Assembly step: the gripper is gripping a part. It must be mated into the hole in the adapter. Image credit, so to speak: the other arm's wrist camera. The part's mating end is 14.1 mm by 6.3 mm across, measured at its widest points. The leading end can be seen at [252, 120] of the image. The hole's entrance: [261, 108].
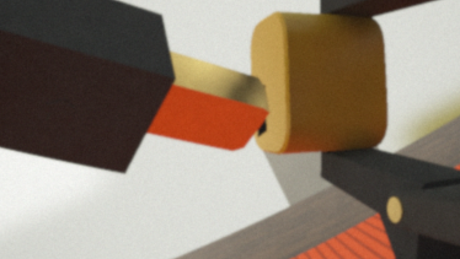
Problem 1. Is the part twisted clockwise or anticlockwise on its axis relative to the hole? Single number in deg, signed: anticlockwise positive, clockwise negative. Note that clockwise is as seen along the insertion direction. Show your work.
Across its leading end, its midline runs from [237, 142] to [269, 97]
Matched to the hole, that would run from [246, 151] to [258, 89]
So it's rolled about 43° clockwise
=> -43
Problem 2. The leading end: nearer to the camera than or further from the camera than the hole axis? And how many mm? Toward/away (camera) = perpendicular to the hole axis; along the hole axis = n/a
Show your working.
Leading end at [252, 120], hole at [261, 108]
Gap along the axis ≈ 12.6 mm
Pushed straight in, it lands at [316, 118]
Its miss has a component of 53.2 px nearer to the camera
Scale that way ≈ 1.69 px/mm
Offset = 53.2 / 1.69 = 31.5 mm
=> Nearer, 31.5 mm
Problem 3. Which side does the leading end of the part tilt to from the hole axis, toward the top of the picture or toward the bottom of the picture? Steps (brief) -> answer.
Leading end at [252, 120]
30 mm back along its center line: [89, 79]
If it were straight, that would be at [81, 124]
The difference has a component of 43.4 px toward the top of the picture
At about 6.24 px/mm, that's 43.4 / 6.24 = 7.0 mm
Its rear end leans asin(7.0 / 30) = 13° that way, so its leading end points toward the bottom of the picture
=> Down
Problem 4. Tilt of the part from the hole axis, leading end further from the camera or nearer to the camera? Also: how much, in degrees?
Further, 14 degrees
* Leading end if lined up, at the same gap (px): [213, 109]
